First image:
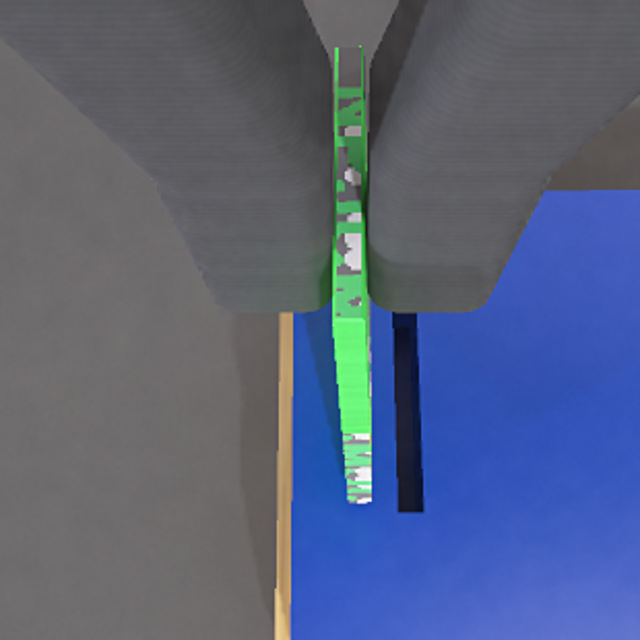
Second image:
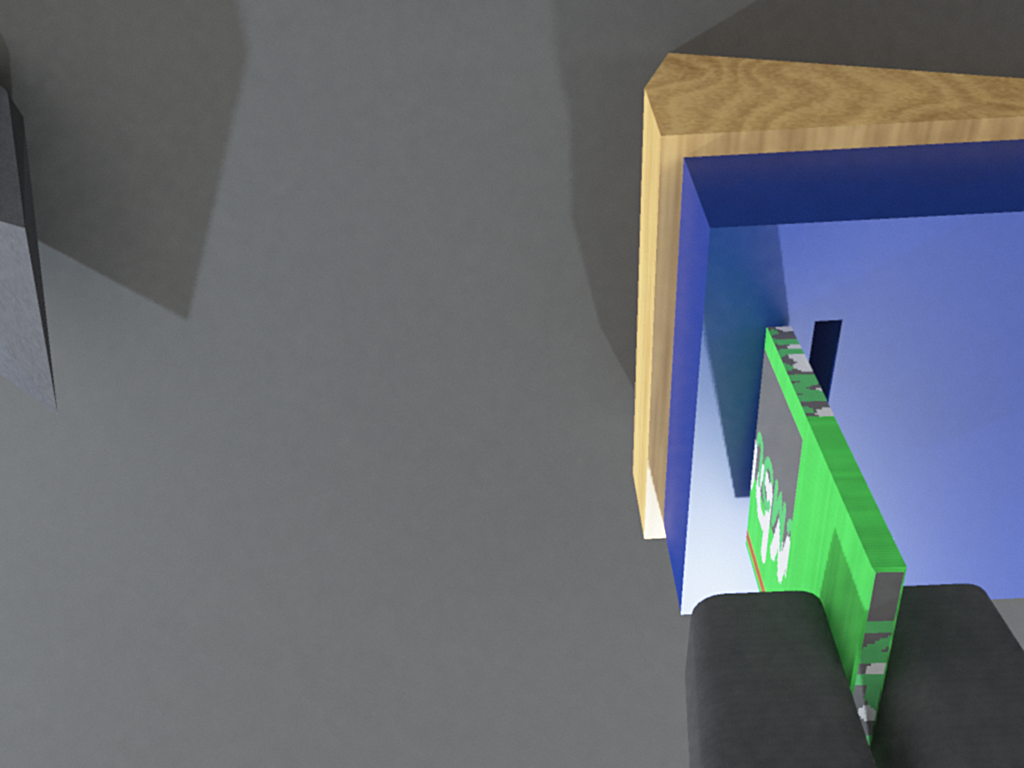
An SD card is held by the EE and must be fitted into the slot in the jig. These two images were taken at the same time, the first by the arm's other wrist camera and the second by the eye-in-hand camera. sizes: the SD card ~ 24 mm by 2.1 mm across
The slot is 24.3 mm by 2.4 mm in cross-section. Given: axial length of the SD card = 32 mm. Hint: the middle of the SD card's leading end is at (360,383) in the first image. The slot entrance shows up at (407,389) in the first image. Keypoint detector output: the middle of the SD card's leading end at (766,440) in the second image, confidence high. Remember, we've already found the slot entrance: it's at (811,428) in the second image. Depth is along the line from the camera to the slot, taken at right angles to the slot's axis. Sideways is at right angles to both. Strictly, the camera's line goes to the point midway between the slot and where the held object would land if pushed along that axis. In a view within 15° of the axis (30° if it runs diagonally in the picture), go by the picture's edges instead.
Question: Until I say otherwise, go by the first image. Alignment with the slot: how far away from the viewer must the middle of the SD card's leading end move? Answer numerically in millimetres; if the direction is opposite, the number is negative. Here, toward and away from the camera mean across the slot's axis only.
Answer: +0.4
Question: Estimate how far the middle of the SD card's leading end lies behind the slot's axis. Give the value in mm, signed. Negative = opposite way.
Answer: -0.4
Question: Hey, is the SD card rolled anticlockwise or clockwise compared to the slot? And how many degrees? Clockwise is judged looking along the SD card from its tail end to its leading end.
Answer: clockwise, 1°
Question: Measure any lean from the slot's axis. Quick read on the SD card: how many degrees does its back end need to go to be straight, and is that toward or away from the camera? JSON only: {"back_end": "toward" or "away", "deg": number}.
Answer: {"back_end": "toward", "deg": 6}
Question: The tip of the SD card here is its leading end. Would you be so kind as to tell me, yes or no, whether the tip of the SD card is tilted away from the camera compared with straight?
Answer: No
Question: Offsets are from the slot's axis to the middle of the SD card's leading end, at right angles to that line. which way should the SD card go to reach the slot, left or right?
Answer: right
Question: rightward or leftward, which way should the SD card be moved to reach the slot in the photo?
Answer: rightward
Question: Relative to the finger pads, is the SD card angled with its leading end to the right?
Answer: yes
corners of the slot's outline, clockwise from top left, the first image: (391,275), (415,275), (424,513), (397,513)
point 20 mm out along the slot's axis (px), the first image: (418,299)
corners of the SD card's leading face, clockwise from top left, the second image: (766,326), (790,325), (766,541), (745,542)
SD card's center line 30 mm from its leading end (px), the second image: (855,686)
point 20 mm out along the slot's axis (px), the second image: (876,589)
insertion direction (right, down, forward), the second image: [-0.02, -0.60, 0.80]
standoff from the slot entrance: 1.5 mm
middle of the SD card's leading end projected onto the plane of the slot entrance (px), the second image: (763,430)
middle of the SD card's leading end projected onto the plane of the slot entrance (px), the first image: (359,389)
